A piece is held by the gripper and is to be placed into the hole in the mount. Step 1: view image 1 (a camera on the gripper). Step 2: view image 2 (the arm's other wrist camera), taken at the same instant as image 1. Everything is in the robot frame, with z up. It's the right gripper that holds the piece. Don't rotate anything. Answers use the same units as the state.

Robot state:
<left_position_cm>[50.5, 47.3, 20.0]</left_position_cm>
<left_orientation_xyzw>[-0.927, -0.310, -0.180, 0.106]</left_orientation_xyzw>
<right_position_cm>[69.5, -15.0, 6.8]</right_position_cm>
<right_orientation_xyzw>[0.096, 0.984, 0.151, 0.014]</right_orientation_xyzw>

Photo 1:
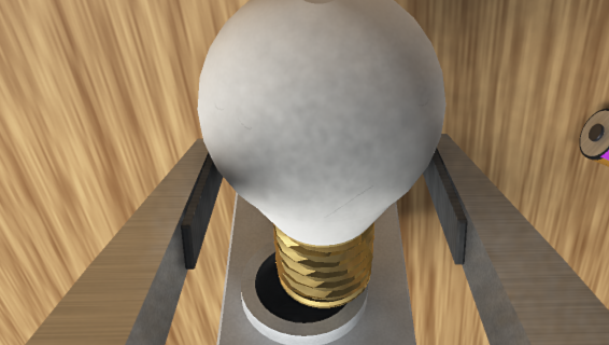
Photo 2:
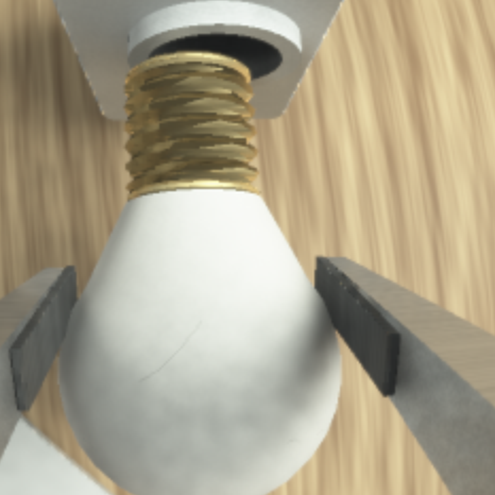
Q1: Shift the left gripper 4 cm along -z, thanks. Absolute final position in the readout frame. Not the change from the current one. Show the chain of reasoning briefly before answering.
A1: Now at [50.5, 47.3, 20.0]
Move by [0.0, 0.0, -4.0]
x: 50.5 + 0.0 = 50.5
y: 47.3 + 0.0 = 47.3
z: 20.0 - 4.0 = 16.0
So: [50.5, 47.3, 16.0]
